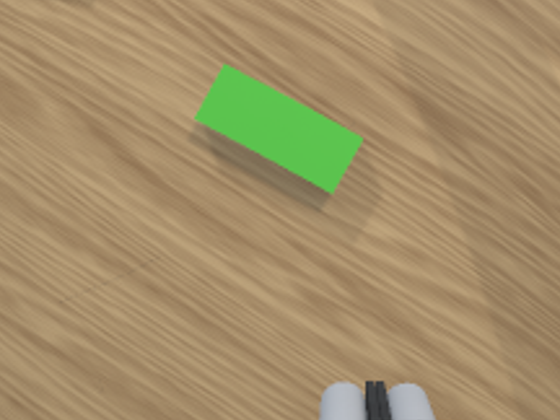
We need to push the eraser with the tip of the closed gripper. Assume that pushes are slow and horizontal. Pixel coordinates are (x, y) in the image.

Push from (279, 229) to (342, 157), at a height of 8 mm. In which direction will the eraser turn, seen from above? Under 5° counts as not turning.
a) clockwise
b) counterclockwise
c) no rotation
b
